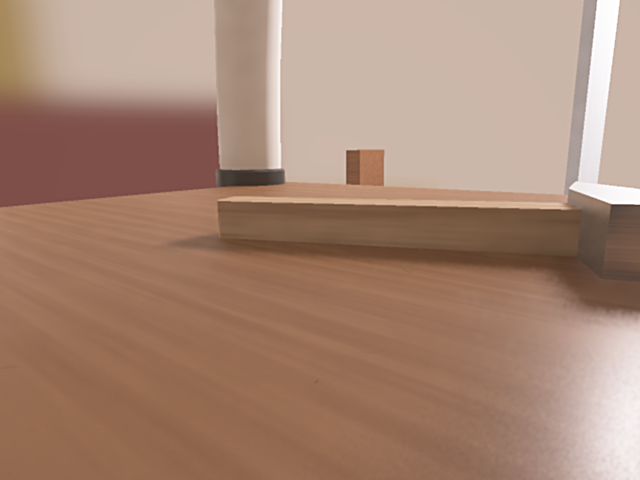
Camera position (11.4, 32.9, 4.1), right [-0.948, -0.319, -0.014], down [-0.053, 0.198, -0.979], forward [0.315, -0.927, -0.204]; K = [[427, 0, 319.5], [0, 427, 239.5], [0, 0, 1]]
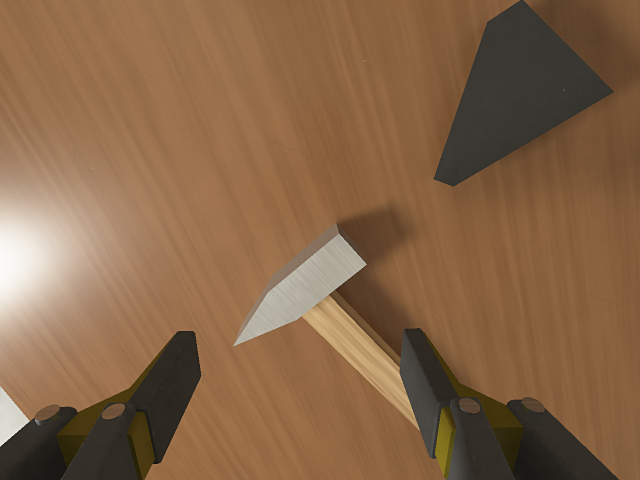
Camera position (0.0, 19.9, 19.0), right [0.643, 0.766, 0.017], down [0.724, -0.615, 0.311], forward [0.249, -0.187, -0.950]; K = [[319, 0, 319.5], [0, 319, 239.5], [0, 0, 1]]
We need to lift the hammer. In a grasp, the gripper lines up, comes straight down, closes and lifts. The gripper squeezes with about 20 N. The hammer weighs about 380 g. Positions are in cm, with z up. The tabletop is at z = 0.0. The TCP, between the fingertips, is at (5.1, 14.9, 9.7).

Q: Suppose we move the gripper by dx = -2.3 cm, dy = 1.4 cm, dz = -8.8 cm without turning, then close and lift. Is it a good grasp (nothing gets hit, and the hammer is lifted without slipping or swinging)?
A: No.

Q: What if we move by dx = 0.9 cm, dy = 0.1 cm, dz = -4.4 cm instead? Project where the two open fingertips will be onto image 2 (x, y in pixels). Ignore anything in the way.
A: (246, 305) and (391, 304)
